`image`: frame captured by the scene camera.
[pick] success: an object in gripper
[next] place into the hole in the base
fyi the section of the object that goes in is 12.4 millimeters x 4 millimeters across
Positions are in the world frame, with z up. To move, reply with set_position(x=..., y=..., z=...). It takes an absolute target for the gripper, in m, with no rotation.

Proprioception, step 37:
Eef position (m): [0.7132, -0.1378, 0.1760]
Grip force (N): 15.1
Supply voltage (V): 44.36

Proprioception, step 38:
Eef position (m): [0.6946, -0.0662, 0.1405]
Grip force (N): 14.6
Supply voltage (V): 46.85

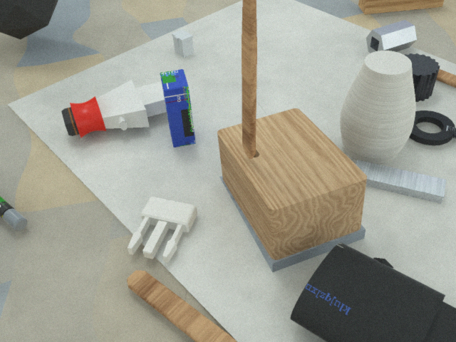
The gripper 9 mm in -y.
set_position(x=0.6946, y=-0.0752, z=0.1405)
